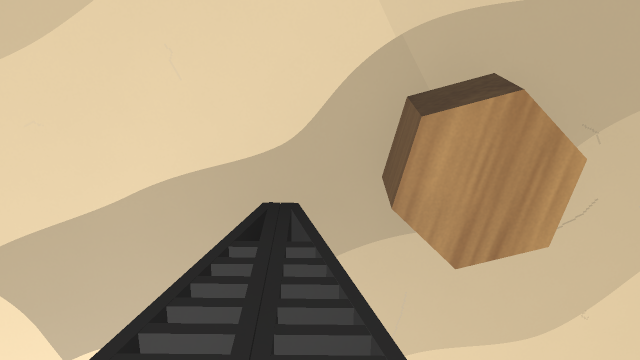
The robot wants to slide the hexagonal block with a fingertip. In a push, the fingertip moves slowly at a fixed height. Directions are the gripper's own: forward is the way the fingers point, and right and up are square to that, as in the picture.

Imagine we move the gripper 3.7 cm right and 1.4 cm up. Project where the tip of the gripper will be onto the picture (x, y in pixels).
(419, 183)

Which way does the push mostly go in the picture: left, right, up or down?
right

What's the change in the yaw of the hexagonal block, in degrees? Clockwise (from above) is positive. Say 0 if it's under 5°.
0
